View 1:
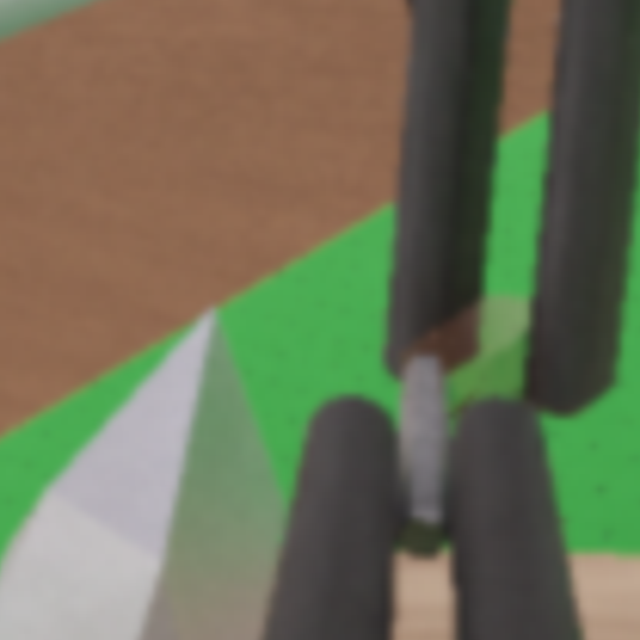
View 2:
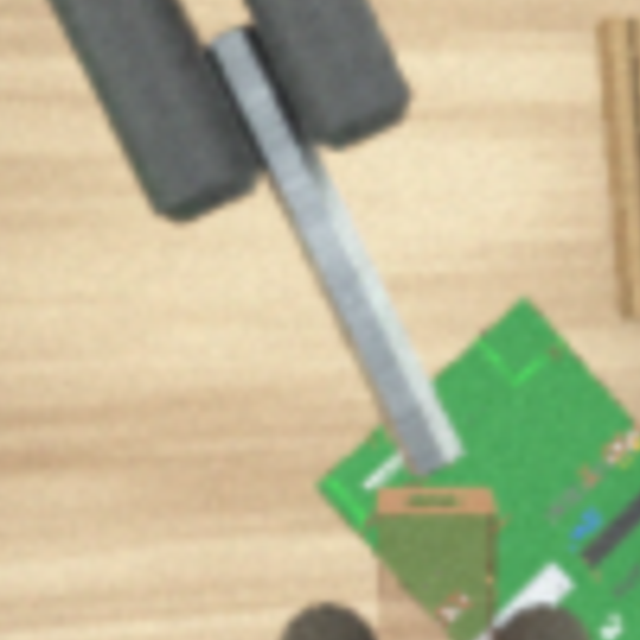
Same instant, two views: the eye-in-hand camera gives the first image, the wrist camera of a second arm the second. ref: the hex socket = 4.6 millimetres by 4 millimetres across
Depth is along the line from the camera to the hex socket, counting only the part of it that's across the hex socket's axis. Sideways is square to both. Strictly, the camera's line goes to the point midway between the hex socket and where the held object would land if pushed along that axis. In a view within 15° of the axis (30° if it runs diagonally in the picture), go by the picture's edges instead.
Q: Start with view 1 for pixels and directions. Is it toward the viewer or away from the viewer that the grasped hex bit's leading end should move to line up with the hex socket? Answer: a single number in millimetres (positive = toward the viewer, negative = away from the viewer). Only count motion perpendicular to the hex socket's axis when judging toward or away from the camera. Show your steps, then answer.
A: View 1: tip at (424, 374), hex socket at (438, 397)
View 2: tip at (437, 466), hex socket at (435, 500)
Let g be the gap along the axis, d the offset away from view 1's camera, and s the offset downward in view 1
s ≈ -2.6 mm
In view 1 it looks -0.3 mm out along the axis: 0.51 g + 0.86 d + 0.01 s = -0.3
In view 2 it looks 2.5 mm out along the axis: 0.97 g + 0.17 d + 0.17 s = 2.5
Solving: g = 3.4 mm, d = -2.4 mm
So: -2.4
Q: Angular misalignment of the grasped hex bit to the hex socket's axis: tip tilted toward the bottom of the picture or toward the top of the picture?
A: up
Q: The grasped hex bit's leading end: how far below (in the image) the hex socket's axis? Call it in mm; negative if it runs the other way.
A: -2.6
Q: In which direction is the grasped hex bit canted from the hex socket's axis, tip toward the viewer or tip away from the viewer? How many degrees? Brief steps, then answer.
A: Tip at (424, 374)
30 mm back along its center line: (423, 514)
If it were straight, that would be at (263, 486)
The difference has a component of 95.4 px toward the viewer
At about 10.58 px/mm, that's 95.4 / 10.58 = 9.0 mm
Its back end leans asin(9.0 / 30) = 17° that way, so its tip points away from the viewer
So: away, 17°
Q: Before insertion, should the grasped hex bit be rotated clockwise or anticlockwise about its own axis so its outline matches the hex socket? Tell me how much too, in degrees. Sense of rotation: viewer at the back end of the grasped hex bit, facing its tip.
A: Can't tell exactly from this view: probably between 6° clockwise and 30° anticlockwise. A closer look or another angle would help.
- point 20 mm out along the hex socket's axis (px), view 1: (343, 468)
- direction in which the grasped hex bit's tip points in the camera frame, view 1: [0.01, -0.20, 0.98]
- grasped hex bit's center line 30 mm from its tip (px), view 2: (253, 84)
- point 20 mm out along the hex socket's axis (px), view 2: (434, 233)
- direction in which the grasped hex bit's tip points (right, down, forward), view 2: [0.42, 0.90, 0.13]
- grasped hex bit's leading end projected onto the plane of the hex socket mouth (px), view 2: (437, 512)
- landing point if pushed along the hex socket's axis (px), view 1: (439, 363)
